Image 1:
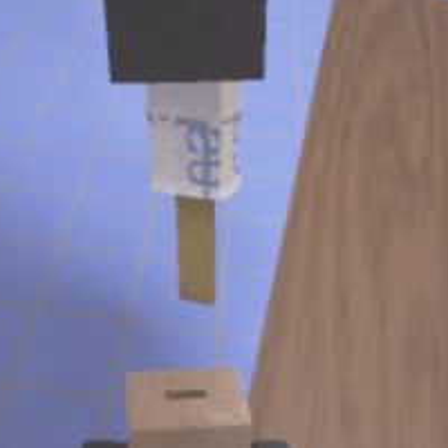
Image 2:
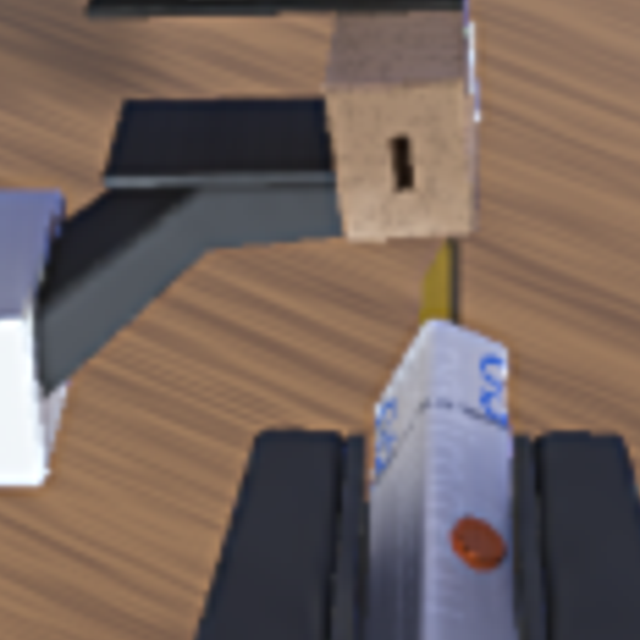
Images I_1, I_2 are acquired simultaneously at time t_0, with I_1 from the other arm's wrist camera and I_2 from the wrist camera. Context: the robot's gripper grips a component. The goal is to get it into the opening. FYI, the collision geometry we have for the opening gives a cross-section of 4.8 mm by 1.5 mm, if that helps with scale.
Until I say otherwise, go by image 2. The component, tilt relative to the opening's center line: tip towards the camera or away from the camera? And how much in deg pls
2 degrees away
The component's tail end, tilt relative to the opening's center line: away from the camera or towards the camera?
towards
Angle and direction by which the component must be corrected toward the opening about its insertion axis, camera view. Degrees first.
31° counterclockwise
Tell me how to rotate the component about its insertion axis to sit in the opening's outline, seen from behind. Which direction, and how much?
Counterclockwise, 31 degrees
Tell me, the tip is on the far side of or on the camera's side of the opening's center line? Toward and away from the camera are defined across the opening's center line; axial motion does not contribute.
far side
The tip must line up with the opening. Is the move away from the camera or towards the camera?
towards
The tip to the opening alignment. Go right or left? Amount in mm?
3 mm left
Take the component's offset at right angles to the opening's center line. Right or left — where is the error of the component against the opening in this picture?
Right
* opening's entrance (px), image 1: (186, 394)
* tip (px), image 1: (197, 301)
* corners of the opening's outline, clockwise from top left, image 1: (164, 391), (206, 389), (207, 397), (165, 400)
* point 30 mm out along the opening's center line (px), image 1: (188, 143)
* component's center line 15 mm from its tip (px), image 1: (194, 174)
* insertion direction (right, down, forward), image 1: [-0.01, 0.91, 0.41]
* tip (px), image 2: (440, 260)
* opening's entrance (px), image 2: (402, 164)
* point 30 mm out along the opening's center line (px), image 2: (382, 439)
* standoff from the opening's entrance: 11 mm
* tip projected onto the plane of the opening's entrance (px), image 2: (443, 178)
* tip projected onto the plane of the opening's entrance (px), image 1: (196, 377)
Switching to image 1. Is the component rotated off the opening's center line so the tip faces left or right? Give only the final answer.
right
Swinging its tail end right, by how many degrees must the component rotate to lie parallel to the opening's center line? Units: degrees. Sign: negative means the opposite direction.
+2
